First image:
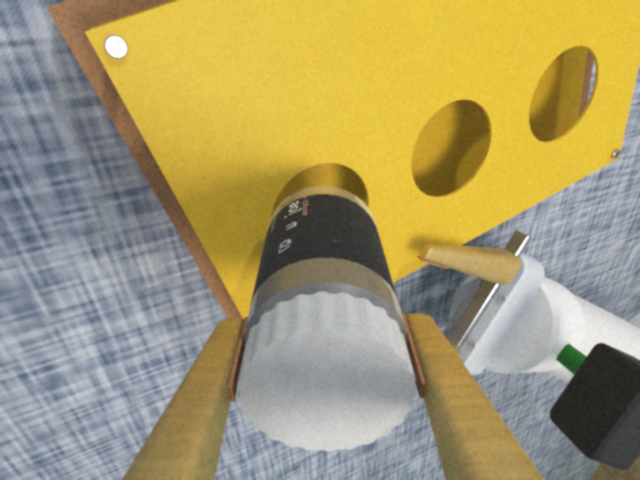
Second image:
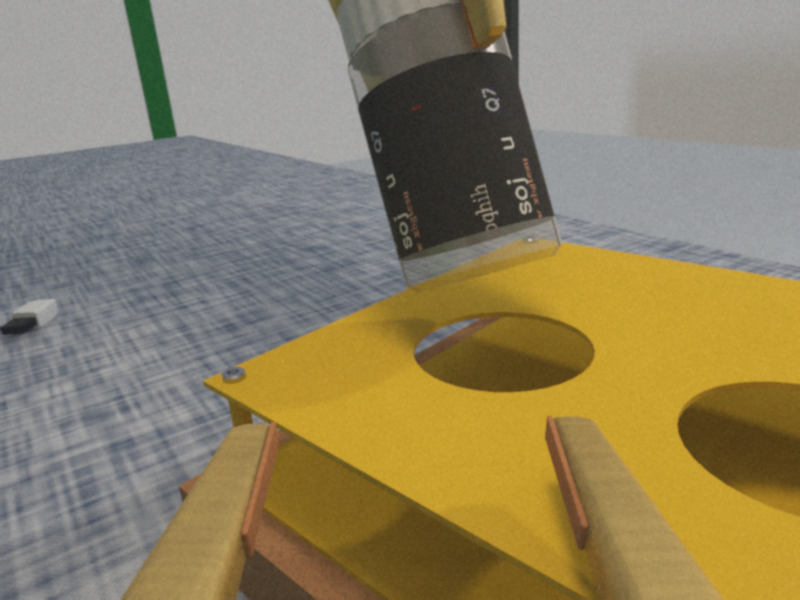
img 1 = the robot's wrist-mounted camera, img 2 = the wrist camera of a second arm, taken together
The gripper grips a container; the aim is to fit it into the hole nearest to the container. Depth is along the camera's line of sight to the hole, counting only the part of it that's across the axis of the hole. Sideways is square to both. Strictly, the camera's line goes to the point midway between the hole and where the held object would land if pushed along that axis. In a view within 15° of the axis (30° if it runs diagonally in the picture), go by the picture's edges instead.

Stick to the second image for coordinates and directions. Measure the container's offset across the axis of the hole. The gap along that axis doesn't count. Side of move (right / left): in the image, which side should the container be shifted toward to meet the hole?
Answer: Right

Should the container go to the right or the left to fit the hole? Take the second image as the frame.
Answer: It should go to the right.

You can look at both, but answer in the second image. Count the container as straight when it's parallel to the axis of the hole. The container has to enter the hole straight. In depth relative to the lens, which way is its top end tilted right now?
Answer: Away from the lens

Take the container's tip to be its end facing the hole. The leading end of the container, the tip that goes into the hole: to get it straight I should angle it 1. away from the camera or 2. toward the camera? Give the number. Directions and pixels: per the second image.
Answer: 1

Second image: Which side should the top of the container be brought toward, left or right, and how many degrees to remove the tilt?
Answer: Right, 14°

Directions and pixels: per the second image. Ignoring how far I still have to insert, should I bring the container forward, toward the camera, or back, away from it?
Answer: I should bring it forward.

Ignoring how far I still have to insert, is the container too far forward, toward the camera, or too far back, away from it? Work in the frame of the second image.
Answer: It's too far back.

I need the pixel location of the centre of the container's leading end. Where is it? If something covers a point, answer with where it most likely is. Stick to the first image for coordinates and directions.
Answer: (322, 234)

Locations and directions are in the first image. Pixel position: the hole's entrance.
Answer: (322, 215)

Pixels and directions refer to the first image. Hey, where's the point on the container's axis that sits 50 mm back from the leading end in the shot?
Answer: (324, 323)

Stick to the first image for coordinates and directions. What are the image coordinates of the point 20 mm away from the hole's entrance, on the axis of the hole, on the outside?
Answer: (344, 236)

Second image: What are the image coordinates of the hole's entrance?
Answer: (501, 347)

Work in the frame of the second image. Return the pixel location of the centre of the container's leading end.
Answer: (485, 274)

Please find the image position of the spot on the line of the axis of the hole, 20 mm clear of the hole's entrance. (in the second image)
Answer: (500, 273)

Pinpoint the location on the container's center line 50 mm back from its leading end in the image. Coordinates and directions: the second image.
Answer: (433, 86)

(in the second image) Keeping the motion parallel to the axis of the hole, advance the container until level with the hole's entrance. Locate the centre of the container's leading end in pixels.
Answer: (486, 335)

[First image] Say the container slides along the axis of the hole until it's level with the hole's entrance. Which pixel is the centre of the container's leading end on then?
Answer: (304, 215)
